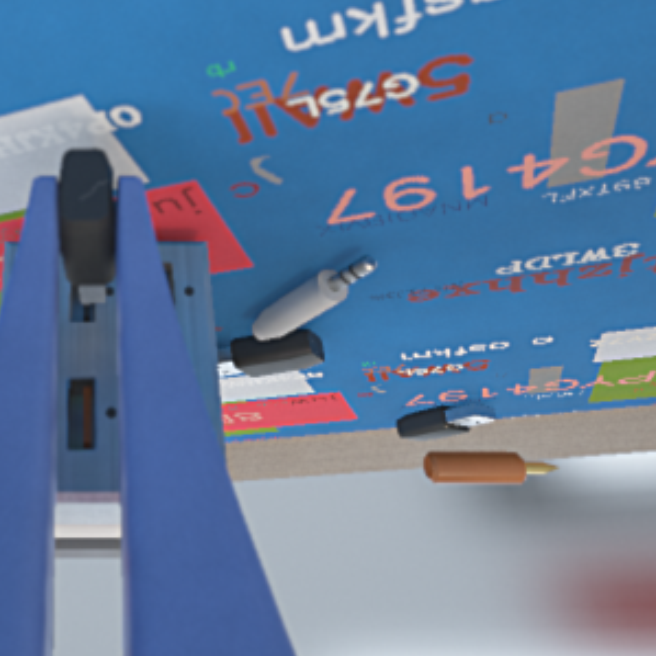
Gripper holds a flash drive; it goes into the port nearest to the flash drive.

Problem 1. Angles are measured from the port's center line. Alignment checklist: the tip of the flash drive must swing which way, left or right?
left
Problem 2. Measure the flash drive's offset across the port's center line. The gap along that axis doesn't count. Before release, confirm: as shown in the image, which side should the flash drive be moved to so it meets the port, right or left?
Left
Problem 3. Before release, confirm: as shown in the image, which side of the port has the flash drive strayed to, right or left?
Right
